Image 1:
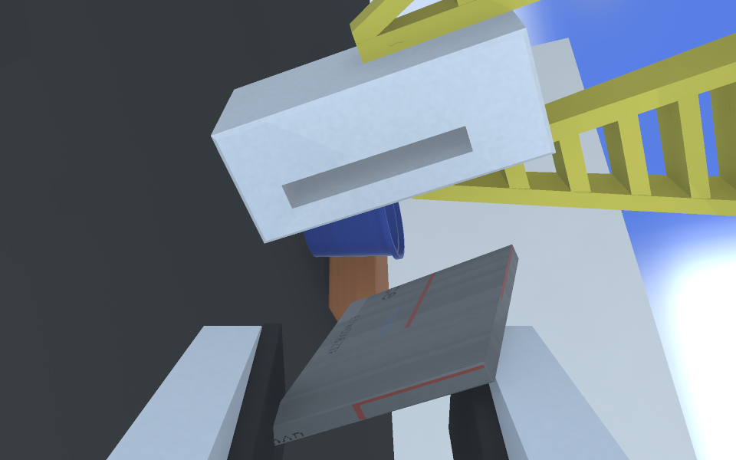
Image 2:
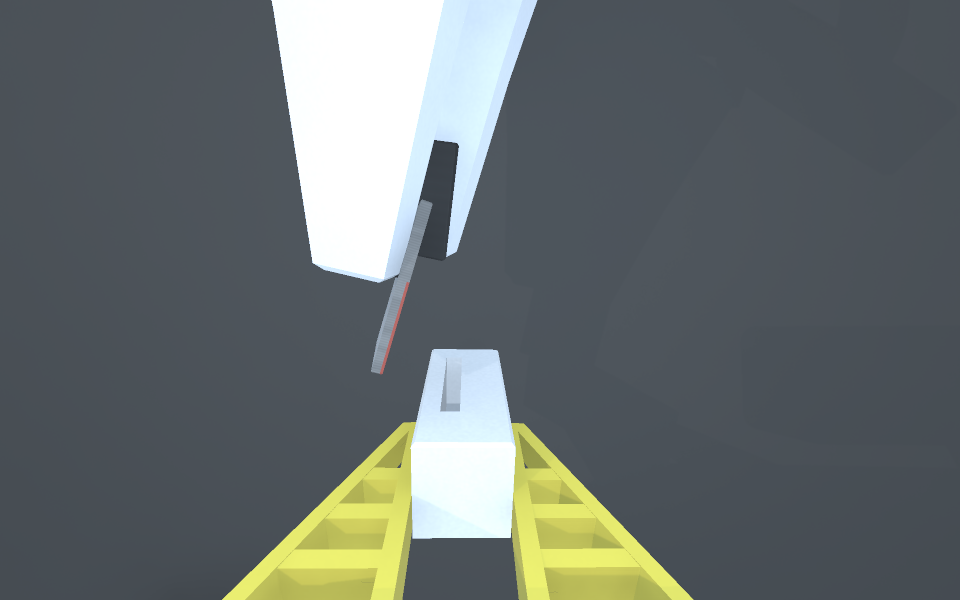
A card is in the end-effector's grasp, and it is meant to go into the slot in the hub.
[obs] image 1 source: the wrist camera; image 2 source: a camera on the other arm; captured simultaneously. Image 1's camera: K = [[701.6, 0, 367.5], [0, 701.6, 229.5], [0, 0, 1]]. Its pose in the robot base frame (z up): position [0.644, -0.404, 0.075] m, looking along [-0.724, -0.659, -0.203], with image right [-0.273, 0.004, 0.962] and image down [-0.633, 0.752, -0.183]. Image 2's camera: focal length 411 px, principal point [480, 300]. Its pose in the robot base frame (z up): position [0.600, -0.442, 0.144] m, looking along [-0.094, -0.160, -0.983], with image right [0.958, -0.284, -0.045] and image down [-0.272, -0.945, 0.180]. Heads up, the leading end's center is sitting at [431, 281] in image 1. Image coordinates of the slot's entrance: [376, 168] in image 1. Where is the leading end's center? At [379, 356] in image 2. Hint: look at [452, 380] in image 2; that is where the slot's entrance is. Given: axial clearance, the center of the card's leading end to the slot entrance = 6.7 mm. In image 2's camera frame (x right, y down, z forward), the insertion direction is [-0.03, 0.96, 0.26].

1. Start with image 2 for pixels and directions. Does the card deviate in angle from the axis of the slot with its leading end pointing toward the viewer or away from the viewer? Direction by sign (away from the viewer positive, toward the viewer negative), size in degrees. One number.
-9
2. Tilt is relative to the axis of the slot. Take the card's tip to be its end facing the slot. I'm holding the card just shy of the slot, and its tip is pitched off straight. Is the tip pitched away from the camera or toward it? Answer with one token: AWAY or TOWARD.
TOWARD
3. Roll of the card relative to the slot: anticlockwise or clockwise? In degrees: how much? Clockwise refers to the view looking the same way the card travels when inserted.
anticlockwise, 9 degrees
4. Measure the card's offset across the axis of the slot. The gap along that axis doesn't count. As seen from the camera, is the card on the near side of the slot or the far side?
near
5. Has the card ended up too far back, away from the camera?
No
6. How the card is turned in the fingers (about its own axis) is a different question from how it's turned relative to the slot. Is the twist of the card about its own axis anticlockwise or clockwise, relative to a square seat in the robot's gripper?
anticlockwise
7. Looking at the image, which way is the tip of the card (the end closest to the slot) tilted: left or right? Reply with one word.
left
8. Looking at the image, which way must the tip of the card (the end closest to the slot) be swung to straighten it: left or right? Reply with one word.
right
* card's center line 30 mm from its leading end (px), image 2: [419, 216]
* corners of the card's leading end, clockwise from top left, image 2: [376, 341], [385, 344], [382, 374], [370, 372]
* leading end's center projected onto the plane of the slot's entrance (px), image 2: [380, 385]
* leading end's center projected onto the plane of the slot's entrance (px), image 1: [427, 254]
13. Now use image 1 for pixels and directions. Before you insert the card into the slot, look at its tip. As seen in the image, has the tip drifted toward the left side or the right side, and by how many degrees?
The right side, 14 degrees
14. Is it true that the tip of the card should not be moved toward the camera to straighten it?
No
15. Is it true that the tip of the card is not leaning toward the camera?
Yes
